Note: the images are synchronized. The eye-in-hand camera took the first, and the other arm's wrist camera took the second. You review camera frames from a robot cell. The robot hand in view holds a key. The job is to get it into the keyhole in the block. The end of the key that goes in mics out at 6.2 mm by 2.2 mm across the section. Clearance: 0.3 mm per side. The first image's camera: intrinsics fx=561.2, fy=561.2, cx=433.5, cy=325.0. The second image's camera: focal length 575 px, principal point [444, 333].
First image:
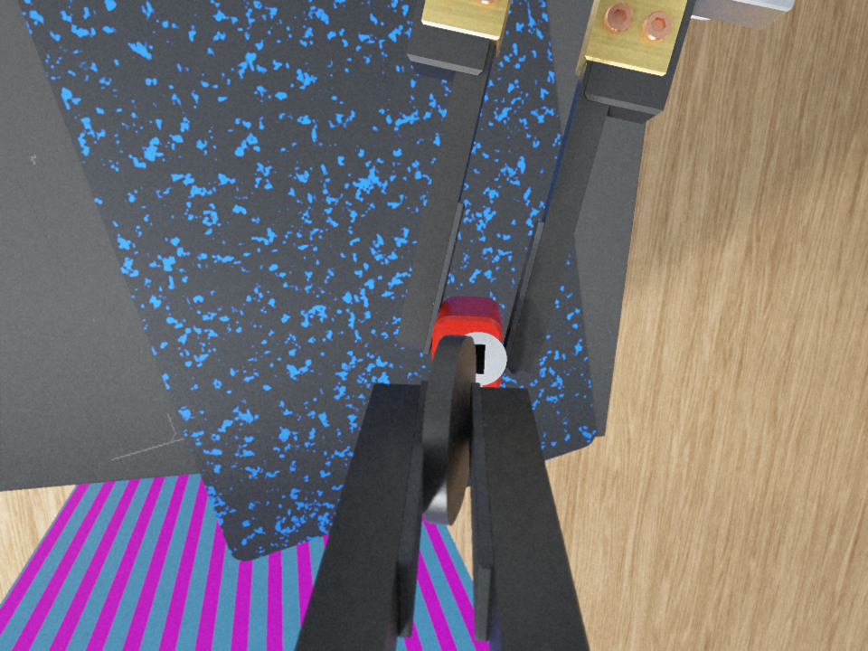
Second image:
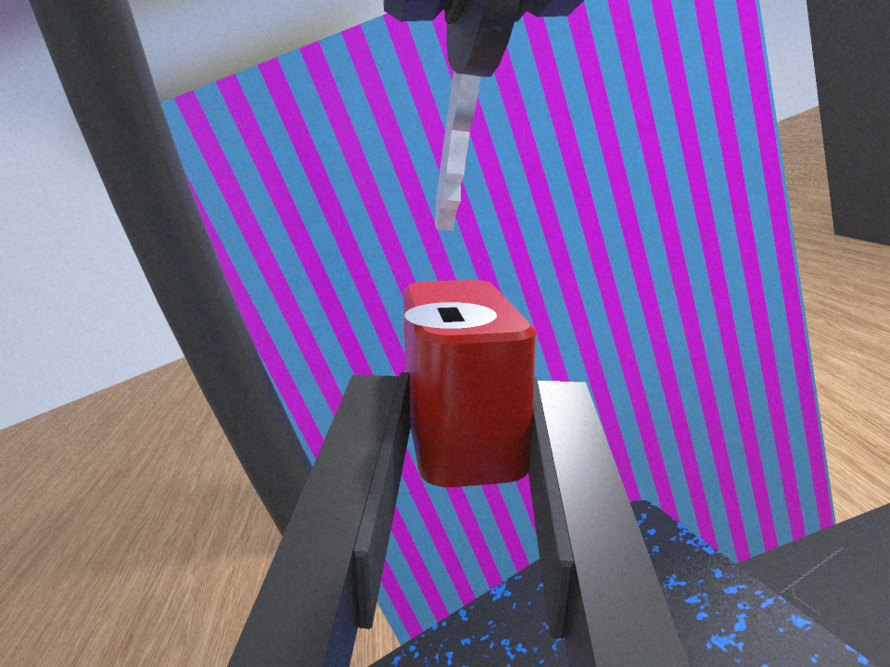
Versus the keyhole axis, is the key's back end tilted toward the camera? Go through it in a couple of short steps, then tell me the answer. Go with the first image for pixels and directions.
Tip at [478, 393]
30 mm back along its center line: [454, 422]
If it were straight, that would be at [475, 470]
The difference has a component of 42.9 px toward the camera
At about 6.16 px/mm, that's 42.9 / 6.16 = 7.0 mm
Its back end leans asin(7.0 / 30) = 13° that way, so its tip points away from the camera
Answer: Yes
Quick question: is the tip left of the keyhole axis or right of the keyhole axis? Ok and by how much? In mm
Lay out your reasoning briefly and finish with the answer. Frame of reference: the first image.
Tip at [478, 393], keyhole at [478, 359]
Gap along the axis ≈ 11.1 mm
Pushed straight in, it lands at [479, 373]
Its miss has a component of 1.7 px right
Scale that way ≈ 4.62 px/mm
Offset = 1.7 / 4.62 = 0.4 mm
Answer: Right, 0.4 mm
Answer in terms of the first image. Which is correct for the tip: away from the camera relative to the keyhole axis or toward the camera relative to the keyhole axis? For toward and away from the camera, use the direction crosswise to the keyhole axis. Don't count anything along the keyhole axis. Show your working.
The first image: tip at [478, 393], keyhole at [478, 359]
The second image: tip at [443, 227], keyhole at [450, 314]
Let g be the gap along the axis, d the offset away from the first image's camera, and s the offset to the right in the first image
s ≈ 0.4 mm
In the first image it looks 6.8 mm out along the axis: 0.32 g + 0.95 d = 6.8
In the second image it looks 11.6 mm out along the axis: 0.96 g + 0.28 d - 0.04 s = 11.6
Solving: g = 11.1 mm, d = 3.4 mm
Answer: Away
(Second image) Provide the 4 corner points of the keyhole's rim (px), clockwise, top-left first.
[436, 308], [456, 307], [465, 321], [443, 322]
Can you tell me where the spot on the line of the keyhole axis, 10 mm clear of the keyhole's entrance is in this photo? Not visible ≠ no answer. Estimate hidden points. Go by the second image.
[450, 239]
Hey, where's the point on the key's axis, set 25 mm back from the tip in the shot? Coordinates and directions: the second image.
[475, 14]
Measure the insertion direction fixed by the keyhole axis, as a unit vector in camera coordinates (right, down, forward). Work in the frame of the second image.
[0.00, 0.95, 0.32]
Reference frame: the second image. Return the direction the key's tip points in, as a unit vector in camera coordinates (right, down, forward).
[-0.14, 0.85, 0.51]
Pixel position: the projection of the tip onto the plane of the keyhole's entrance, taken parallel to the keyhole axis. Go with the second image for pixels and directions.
[444, 308]
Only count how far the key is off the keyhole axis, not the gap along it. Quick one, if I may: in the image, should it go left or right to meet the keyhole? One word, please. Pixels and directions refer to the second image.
right
